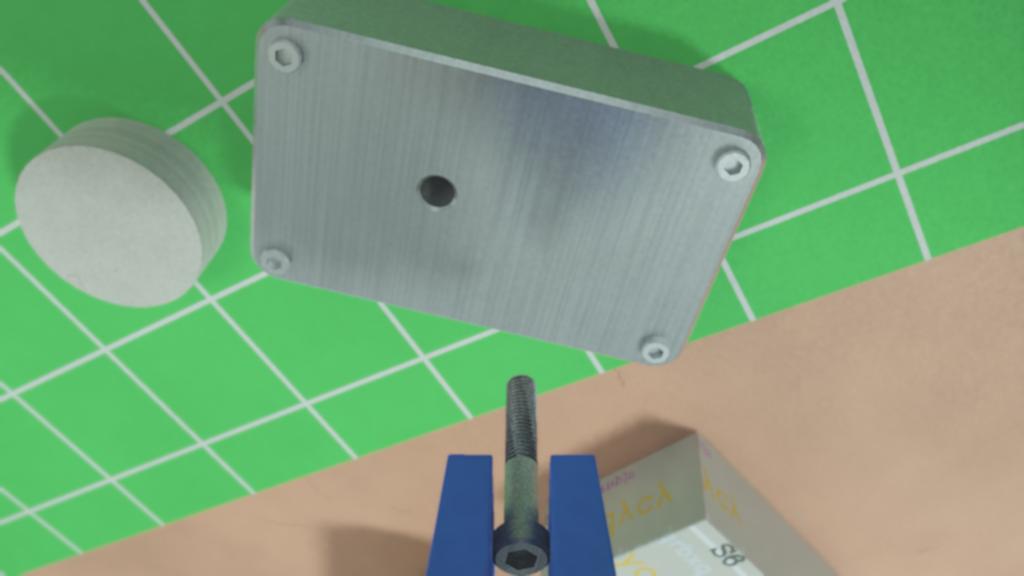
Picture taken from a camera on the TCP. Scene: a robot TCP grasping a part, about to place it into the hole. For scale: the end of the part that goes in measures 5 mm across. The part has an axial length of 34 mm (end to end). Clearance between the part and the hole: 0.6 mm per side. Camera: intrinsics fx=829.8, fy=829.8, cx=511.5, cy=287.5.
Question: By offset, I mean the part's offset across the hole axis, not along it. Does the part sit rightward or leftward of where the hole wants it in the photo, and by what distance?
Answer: Rightward, 21.6 mm
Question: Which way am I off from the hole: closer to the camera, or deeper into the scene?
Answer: Deeper into the scene.
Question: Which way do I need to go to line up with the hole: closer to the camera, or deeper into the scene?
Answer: Closer to the camera.
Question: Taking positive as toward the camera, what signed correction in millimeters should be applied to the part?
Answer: +17.1 mm
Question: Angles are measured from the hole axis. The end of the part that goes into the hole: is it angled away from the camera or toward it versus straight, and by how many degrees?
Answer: Away from the camera, 2°
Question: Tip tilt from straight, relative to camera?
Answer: 2° away from the camera.
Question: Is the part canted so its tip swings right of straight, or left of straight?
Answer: Left
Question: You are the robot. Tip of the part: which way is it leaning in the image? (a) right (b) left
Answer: b
